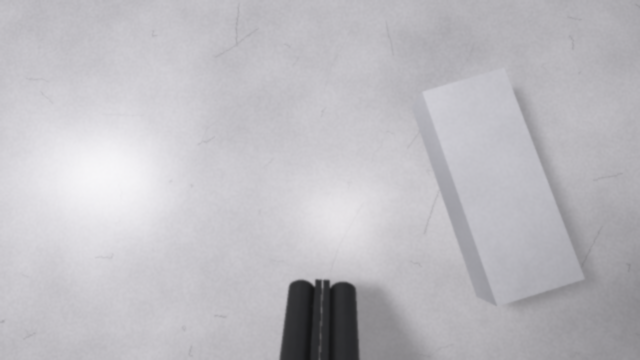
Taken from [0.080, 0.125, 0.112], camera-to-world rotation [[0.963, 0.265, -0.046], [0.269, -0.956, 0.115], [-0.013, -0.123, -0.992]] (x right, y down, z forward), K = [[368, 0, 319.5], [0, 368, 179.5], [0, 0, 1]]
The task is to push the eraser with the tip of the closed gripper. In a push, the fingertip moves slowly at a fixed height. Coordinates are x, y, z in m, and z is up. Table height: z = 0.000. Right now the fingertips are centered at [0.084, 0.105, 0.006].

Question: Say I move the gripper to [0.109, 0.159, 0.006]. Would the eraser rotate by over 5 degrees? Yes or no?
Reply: Yes
